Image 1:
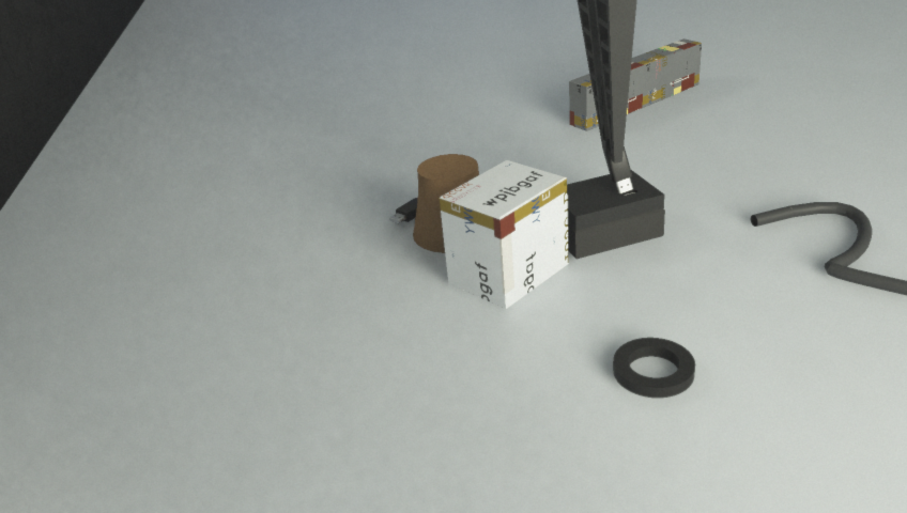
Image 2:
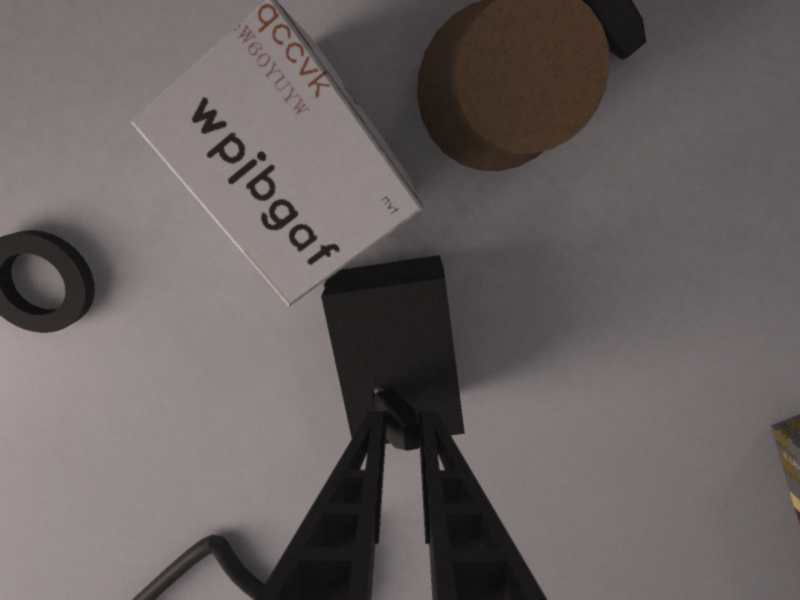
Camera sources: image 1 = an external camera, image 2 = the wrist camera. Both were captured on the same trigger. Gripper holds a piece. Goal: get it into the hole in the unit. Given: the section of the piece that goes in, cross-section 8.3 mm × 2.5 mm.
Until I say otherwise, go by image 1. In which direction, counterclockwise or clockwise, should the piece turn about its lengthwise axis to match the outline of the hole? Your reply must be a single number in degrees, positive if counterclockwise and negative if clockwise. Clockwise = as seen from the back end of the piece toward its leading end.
8.7
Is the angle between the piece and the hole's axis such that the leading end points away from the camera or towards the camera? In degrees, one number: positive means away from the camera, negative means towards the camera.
-14.1
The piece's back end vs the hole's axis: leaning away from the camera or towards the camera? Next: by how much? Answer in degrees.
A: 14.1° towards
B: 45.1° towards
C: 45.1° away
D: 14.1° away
D
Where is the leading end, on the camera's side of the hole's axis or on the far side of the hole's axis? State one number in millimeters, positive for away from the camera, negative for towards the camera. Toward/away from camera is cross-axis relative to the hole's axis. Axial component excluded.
-1
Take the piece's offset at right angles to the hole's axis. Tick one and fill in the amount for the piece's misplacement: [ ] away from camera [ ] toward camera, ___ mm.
Toward camera, 1 mm
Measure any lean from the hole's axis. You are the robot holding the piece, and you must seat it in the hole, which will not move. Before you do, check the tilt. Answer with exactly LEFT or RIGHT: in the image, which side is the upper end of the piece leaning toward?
LEFT
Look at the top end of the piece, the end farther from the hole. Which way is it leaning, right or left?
Left
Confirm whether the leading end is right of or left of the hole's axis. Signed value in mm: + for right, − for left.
-2
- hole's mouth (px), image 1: [629, 192]
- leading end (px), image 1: [625, 191]
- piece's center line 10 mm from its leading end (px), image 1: [620, 173]
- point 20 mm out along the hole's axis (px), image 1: [630, 158]
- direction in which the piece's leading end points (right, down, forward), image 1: [0.32, 0.92, 0.23]
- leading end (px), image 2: [378, 399]
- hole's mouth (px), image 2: [379, 403]
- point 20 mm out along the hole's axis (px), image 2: [376, 442]
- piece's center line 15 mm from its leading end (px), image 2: [393, 416]
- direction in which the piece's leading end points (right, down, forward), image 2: [-0.32, -0.13, 0.94]
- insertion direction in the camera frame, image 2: [0.00, -0.33, 0.95]
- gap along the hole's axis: 1 mm
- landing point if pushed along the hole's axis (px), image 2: [378, 397]
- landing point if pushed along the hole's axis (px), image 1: [625, 193]
